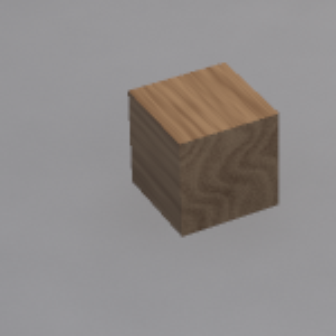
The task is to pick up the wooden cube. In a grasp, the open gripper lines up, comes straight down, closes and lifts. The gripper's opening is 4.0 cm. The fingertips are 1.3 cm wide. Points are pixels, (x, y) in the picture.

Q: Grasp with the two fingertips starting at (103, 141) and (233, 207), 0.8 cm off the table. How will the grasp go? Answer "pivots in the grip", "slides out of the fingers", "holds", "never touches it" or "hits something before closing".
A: holds
